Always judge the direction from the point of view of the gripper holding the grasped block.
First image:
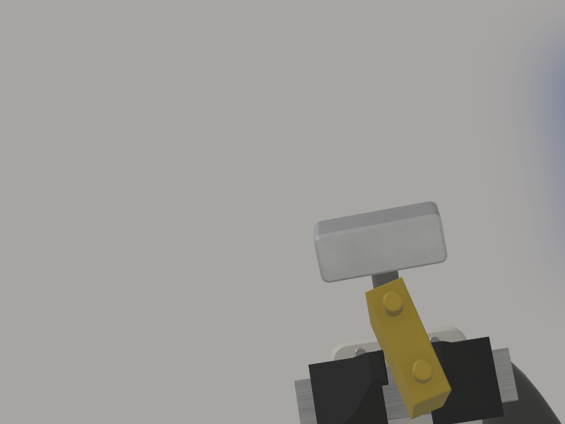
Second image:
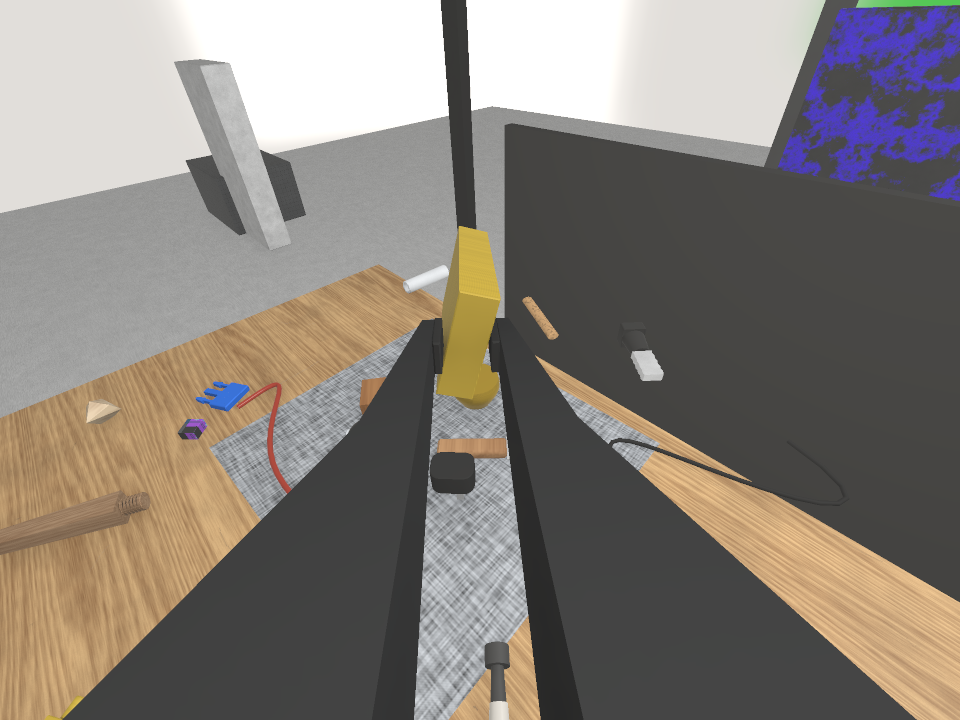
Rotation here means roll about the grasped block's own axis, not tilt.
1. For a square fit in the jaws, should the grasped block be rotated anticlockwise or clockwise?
anticlockwise
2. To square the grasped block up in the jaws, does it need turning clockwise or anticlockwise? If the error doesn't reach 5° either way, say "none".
anticlockwise
